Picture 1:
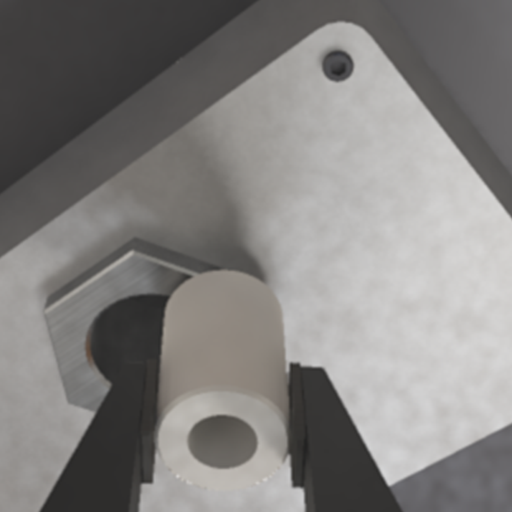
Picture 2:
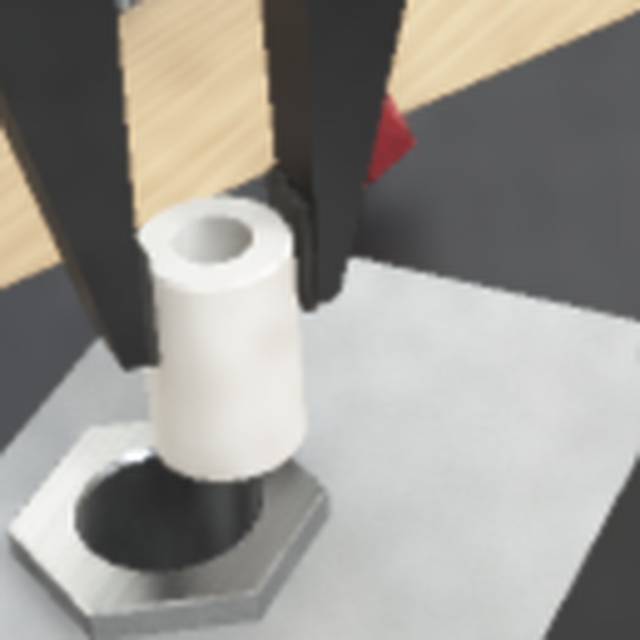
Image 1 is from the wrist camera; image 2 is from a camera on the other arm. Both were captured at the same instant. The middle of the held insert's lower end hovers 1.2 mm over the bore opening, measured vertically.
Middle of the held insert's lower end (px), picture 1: [223, 320]
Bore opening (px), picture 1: [153, 350]
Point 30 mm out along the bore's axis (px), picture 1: [135, 492]
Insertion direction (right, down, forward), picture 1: [0.09, -0.51, 0.85]
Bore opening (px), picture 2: [168, 506]
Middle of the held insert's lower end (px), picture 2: [229, 430]
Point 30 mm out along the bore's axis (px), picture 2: [140, 289]
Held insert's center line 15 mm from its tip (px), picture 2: [219, 324]
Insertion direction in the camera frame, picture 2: [0.00, 0.84, 0.55]
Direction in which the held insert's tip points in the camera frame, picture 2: [-0.01, 0.84, 0.54]
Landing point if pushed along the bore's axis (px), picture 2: [230, 438]
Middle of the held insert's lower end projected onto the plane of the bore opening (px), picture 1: [224, 315]
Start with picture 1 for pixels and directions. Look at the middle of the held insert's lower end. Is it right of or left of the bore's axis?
Right
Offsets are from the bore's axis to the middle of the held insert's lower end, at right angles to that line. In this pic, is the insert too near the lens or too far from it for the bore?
Too near
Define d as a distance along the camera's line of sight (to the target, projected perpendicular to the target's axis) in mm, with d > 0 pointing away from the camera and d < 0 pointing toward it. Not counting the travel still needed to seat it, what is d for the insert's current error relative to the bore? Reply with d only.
-7.6
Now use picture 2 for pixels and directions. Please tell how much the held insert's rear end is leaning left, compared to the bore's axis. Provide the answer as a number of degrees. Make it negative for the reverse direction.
-1
